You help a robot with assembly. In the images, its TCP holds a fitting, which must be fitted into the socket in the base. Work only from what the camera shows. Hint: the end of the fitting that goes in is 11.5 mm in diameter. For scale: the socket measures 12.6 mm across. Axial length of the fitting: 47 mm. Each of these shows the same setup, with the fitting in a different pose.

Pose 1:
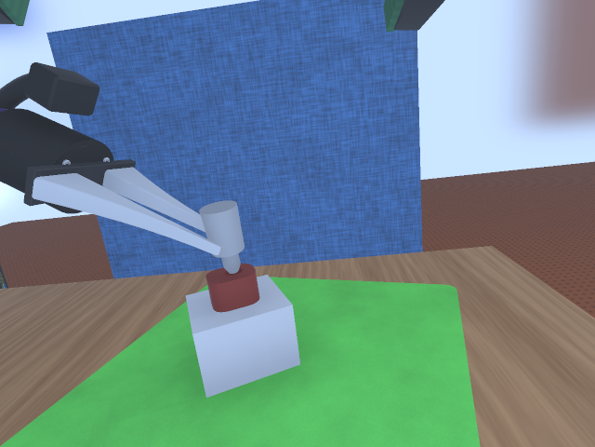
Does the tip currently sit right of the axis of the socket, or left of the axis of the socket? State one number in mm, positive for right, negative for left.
0.2
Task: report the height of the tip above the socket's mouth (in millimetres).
1.8 mm

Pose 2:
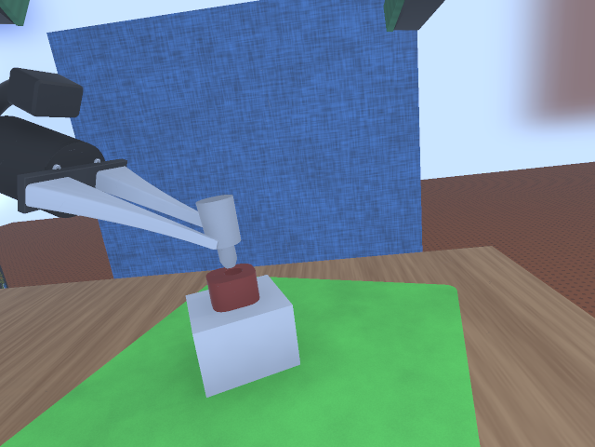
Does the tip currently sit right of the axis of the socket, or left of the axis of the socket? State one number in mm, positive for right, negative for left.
-1.4
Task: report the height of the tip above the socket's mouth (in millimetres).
6.2 mm

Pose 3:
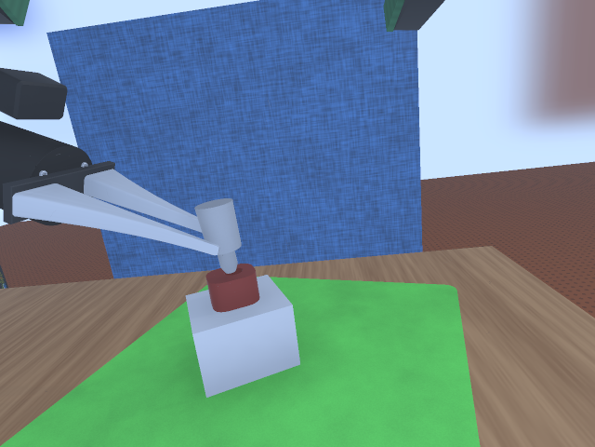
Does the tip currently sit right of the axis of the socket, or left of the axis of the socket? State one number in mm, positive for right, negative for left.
-1.6
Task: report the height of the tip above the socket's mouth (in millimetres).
4.3 mm

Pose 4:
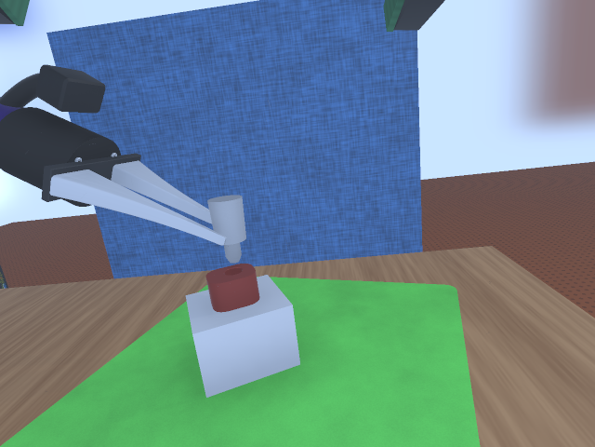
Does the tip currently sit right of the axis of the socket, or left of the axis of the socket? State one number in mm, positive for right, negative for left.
2.1
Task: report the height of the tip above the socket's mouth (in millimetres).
2.3 mm

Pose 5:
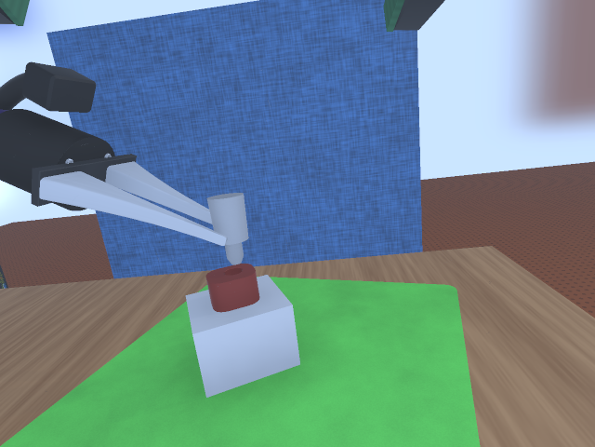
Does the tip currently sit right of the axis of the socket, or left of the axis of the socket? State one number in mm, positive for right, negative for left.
3.0
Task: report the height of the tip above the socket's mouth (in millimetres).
6.2 mm

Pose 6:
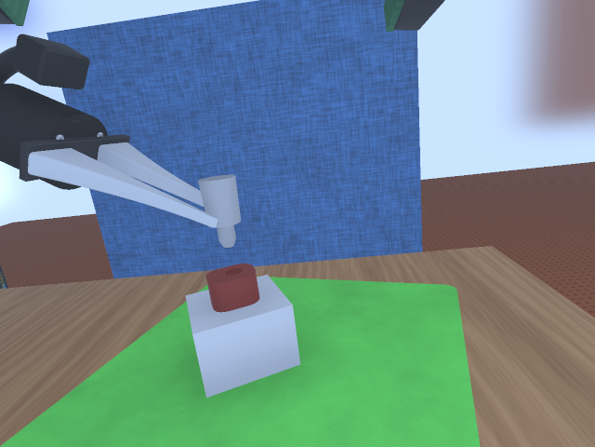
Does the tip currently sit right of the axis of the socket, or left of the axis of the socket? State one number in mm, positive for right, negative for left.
0.0
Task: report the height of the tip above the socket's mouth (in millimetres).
18.6 mm
